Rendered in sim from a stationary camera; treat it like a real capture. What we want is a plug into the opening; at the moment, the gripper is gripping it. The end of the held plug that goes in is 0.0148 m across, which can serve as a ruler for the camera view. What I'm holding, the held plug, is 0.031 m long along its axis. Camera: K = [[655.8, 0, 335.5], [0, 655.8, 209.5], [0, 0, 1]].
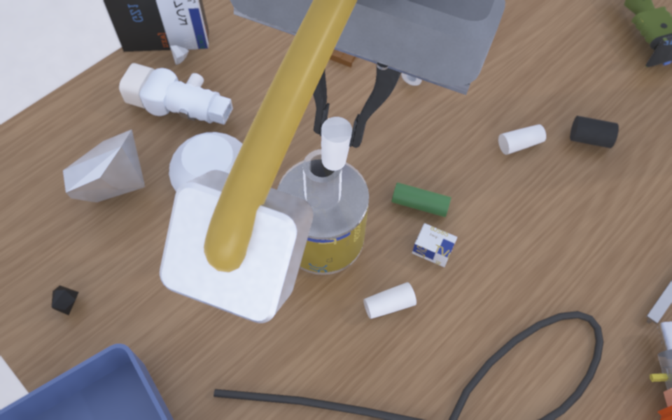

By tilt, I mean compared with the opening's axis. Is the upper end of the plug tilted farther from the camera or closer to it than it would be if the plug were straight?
closer
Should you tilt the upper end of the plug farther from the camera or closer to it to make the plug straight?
farther
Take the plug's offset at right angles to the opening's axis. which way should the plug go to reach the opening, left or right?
left
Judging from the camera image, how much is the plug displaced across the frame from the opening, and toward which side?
6.4 mm toward the right
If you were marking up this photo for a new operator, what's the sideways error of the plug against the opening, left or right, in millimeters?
Right, 6.4 mm
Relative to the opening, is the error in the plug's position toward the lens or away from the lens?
Toward the lens
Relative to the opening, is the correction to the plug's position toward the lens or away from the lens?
Away from the lens
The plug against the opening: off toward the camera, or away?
toward the camera
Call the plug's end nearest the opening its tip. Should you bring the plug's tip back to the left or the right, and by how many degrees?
The right, 2°
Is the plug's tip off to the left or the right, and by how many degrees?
The left, 2°
